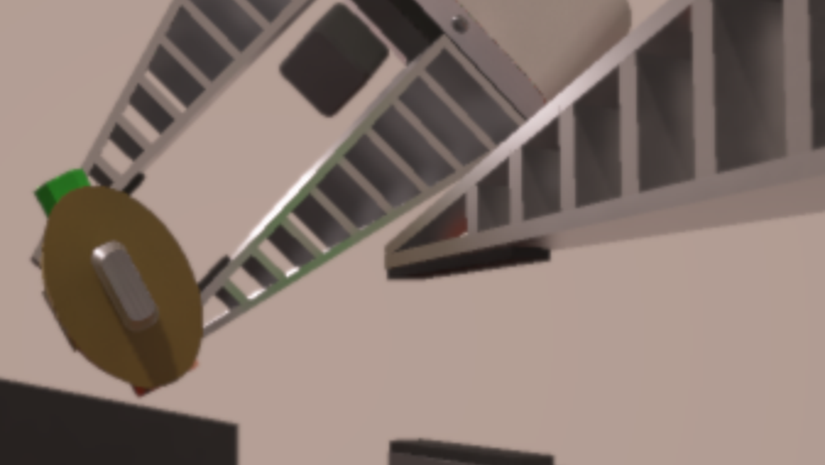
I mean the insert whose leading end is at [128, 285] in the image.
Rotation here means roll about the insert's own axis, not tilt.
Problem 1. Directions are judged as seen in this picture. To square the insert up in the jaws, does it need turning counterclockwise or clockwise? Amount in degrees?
counterclockwise, 18.6°

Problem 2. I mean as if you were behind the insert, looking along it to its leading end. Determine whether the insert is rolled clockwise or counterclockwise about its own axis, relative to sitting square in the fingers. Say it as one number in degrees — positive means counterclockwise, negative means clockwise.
+18.6

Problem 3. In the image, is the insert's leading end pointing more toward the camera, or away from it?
toward
